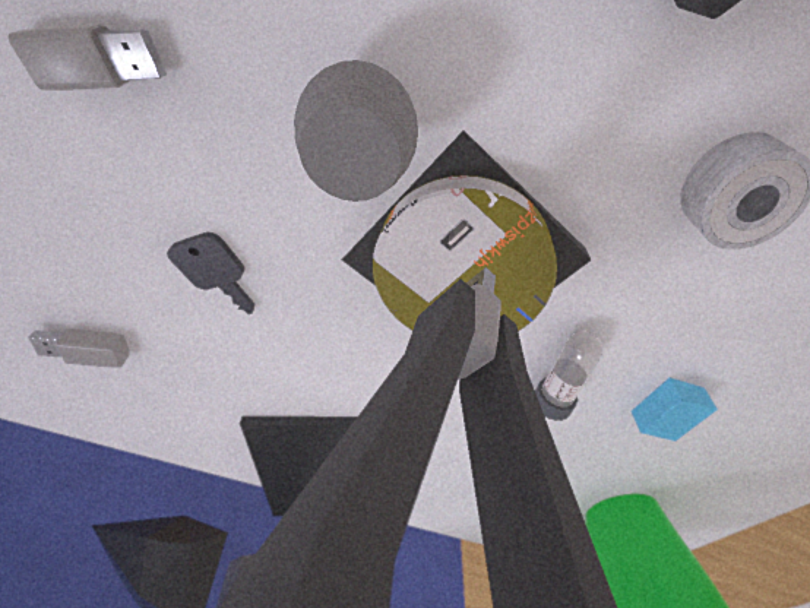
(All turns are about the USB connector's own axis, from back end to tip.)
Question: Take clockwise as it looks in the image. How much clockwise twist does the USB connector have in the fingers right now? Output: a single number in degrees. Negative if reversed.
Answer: 0

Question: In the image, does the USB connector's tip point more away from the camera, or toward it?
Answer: Away
